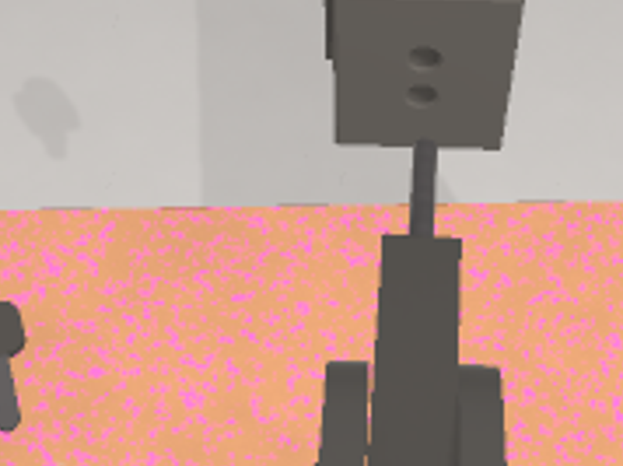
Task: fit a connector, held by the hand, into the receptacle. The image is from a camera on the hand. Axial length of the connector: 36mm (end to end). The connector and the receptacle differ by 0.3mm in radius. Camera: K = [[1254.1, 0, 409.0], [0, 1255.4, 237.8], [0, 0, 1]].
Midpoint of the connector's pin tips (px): (424, 164)
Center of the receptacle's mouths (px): (422, 78)
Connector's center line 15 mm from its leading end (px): (416, 317)
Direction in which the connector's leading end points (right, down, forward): [0.04, -0.84, 0.55]
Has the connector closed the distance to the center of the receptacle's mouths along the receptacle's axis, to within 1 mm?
No
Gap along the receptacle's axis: 9.4 mm
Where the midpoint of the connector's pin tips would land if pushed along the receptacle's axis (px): (425, 78)
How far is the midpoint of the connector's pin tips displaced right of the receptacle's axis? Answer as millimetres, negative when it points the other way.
0.2
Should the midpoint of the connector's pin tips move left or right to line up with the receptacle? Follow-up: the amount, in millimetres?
0.2 mm left
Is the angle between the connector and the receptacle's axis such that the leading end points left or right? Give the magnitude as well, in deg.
1.7° right
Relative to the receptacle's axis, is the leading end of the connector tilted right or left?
Right
